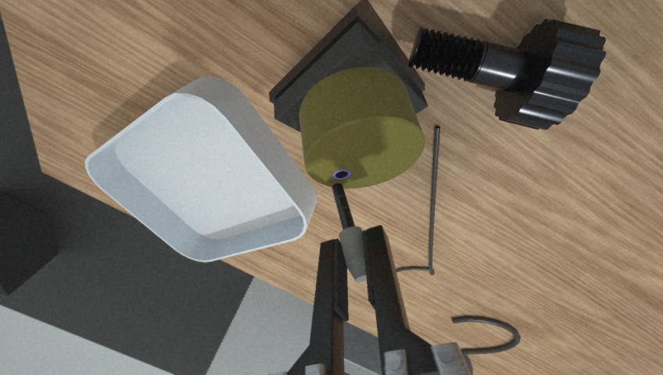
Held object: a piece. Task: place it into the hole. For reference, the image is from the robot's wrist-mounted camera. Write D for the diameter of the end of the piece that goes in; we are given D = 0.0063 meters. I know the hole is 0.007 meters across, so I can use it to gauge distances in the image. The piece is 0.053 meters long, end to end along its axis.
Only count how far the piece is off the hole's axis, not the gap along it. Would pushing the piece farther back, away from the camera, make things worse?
Yes

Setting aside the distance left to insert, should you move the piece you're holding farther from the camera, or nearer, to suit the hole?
Nearer

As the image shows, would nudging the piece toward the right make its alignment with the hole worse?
No

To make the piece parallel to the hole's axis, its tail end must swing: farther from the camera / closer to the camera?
Farther

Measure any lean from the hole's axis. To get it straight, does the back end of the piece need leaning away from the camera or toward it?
Away from the camera

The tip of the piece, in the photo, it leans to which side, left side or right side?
left

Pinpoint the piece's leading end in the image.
(336, 185)

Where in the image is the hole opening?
(341, 174)

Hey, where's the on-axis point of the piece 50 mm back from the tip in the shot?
(361, 271)

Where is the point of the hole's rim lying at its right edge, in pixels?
(348, 173)

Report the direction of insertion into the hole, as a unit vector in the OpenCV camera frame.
[-0.15, -0.87, 0.48]

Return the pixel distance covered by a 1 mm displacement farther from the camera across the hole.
0.9

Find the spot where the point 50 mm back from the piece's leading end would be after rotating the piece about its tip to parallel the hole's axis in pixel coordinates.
(352, 277)

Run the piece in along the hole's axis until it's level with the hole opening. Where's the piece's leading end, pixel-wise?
(336, 182)

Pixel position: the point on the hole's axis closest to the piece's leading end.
(342, 178)
